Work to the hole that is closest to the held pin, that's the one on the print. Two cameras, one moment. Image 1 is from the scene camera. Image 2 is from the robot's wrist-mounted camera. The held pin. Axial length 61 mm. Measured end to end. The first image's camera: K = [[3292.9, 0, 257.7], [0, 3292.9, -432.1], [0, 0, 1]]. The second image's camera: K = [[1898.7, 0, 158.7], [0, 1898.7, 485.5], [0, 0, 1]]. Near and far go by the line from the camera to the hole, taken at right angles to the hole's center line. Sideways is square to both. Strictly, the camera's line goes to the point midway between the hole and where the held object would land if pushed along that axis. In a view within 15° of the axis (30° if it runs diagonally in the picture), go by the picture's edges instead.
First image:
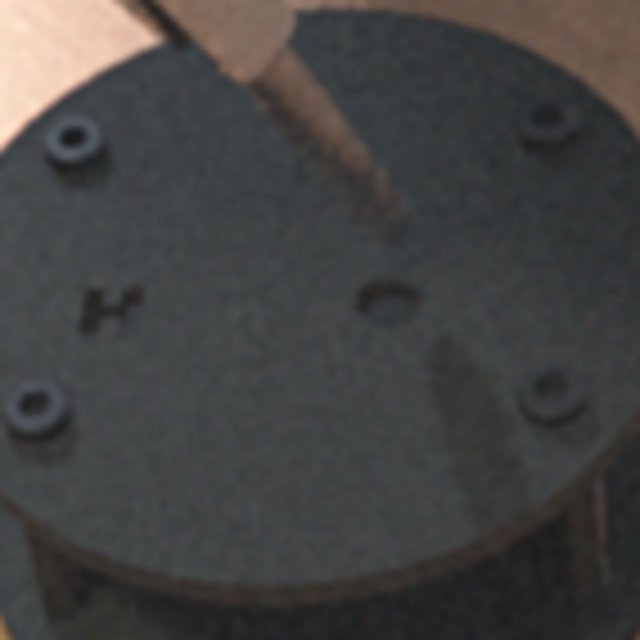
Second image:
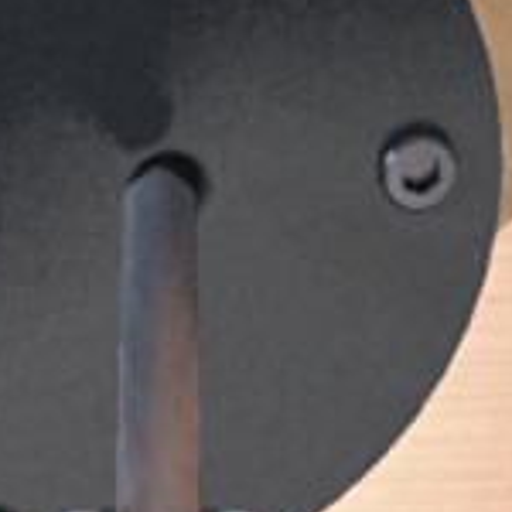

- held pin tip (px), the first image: (396, 234)
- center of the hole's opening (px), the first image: (389, 301)
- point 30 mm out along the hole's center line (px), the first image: (359, 85)
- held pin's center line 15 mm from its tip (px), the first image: (333, 152)
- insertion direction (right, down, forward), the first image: [0.12, 0.81, 0.57]
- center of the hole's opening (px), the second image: (169, 190)
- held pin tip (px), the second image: (159, 174)
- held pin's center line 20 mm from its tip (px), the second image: (159, 352)
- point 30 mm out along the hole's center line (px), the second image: (232, 347)
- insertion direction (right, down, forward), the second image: [-0.14, -0.50, 0.85]
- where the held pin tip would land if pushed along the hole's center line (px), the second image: (149, 150)
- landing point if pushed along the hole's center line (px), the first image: (401, 272)
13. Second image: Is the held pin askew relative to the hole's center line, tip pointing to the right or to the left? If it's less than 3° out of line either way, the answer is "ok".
right
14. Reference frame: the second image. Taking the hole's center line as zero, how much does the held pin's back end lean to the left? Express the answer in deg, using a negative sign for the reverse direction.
14
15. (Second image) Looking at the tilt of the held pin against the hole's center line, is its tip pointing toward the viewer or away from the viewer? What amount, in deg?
toward, 15°
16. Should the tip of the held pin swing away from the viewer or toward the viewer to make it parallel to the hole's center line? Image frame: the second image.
away
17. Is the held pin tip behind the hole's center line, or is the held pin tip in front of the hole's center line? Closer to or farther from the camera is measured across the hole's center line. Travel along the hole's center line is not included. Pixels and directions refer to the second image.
in front
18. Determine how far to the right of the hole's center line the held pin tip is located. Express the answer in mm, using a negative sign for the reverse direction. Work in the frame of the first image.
1.6
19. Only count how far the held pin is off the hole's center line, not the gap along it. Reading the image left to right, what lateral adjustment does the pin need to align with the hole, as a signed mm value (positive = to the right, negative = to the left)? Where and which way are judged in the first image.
-1.6 mm
